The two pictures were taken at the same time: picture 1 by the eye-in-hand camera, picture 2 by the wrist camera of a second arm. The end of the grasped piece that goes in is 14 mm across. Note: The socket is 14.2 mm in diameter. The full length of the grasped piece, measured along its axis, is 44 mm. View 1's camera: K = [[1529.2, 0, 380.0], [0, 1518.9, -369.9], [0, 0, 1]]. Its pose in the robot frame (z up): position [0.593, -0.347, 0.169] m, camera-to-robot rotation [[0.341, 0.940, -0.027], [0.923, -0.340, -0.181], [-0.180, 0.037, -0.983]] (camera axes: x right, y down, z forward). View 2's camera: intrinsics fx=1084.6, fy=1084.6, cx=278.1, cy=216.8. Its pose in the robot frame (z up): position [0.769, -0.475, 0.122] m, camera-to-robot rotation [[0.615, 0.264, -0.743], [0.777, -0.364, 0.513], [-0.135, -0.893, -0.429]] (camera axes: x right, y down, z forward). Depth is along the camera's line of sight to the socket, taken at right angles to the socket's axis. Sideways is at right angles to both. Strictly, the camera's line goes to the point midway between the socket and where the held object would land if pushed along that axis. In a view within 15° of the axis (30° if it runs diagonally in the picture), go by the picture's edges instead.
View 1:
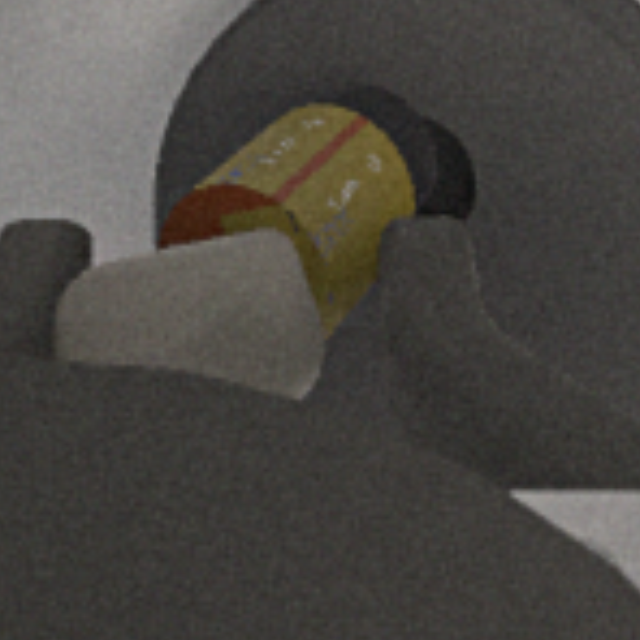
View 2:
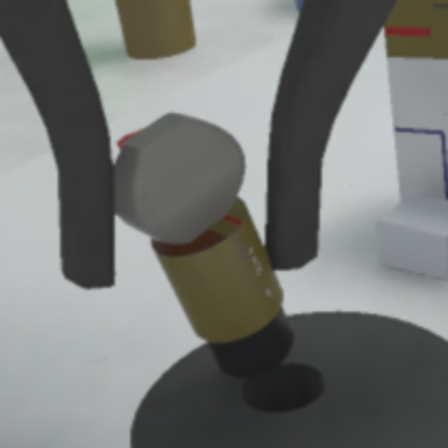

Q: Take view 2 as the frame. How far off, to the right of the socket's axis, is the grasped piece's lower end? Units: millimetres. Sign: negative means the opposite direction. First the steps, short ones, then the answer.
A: Tip at (256, 350), socket at (283, 387)
Gap along the axis ≈ 5.3 mm
Pushed straight in, it lands at (261, 376)
Its miss has a component of 20.5 px left
Scale that way ≈ 5.92 px/mm
Offset = 20.5 / 5.92 = 3.5 mm
Answer: -3.5

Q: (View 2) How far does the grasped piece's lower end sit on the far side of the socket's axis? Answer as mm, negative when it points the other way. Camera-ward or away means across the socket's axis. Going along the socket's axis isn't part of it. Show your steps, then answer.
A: View 2: tip at (256, 350), socket at (283, 387)
View 1: tip at (372, 151), socket at (406, 181)
Let g be the gap along the axis, d the offset away from view 2's camera, and s the offset to the right in view 2
s ≈ -3.5 mm
In view 2 it looks 6.8 mm out along the axis: 0.83 g + 0.56 d + 0.01 s = 6.8
In view 1 it looks -1.3 mm out along the axis: 0.41 g - 0.9 d - 0.15 s = -1.3
Solving: g = 5.3 mm, d = 4.4 mm
Answer: 4.4

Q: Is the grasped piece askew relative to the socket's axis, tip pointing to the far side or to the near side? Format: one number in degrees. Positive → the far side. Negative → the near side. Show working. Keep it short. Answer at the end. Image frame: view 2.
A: If it were straight, the grasped piece would be seen about 58° from end-on
It's seen about 53° from end-on
Its rear end leans 58 - 53 = 5° to the near side, so its tip points to the far side
Answer: 5

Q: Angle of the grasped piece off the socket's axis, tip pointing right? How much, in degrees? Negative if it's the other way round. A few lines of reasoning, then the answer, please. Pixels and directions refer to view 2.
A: Tip at (256, 350)
30 mm back along its center line: (190, 207)
If it were straight, that would be at (229, 189)
The difference has a component of 40.2 px left
At about 6.43 px/mm, that's 40.2 / 6.43 = 6.3 mm
Its rear end leans asin(6.3 / 30) = 12° that way, so its tip points right
Answer: 12

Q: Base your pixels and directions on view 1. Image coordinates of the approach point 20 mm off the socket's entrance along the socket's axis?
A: (369, 270)

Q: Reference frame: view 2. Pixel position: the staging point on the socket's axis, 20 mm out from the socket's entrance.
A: (266, 283)

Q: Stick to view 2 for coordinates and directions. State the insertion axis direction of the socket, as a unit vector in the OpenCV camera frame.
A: [0.14, 0.89, 0.43]

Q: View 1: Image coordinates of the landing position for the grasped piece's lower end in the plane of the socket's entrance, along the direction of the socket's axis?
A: (382, 131)

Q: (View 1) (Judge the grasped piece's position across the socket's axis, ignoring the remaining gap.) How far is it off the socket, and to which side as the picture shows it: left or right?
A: 4.2 mm to the left

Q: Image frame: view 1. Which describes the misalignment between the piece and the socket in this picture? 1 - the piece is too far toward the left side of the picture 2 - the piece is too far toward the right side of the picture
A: 1
